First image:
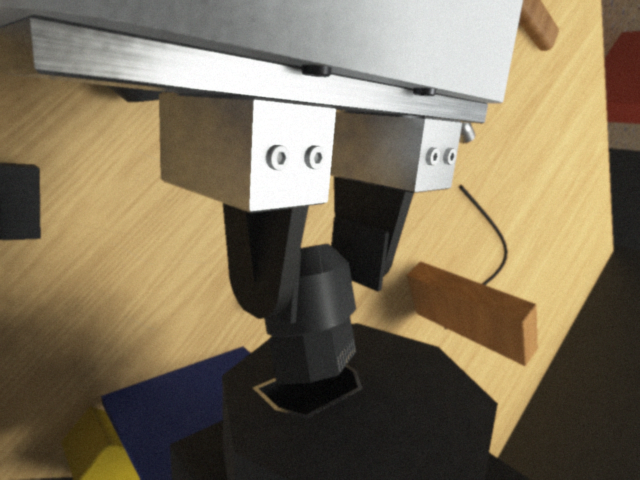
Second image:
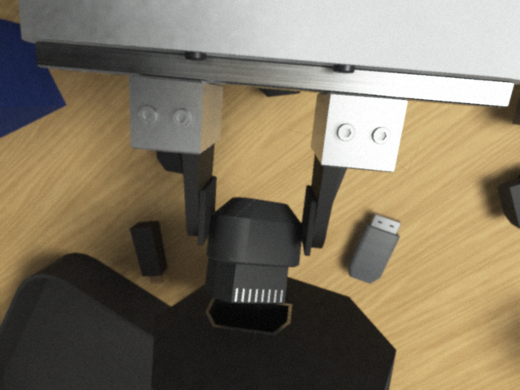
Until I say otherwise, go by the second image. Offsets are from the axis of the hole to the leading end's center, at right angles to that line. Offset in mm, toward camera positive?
1.9 mm
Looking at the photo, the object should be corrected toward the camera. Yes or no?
No
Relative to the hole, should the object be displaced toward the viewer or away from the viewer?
Away from the viewer
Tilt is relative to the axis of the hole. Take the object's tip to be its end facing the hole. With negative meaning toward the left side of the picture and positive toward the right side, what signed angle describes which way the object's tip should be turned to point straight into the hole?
+4°
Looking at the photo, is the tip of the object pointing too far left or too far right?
It's pointing too far left.
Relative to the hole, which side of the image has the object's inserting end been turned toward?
Left
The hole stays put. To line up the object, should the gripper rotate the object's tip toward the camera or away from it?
Rotate the tip 21° away from the camera.
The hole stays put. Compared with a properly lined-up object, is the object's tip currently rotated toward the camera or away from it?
The tip is rotated 21° toward the camera.
